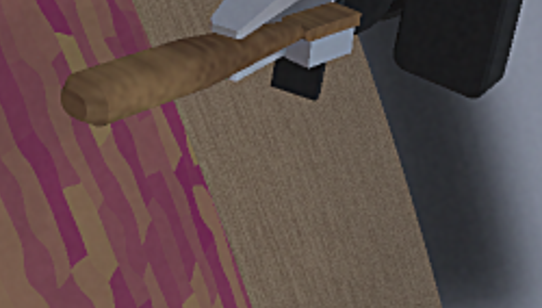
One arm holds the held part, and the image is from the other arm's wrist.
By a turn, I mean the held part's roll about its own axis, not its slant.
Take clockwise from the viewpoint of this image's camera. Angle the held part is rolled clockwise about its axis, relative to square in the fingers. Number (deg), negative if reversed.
-4
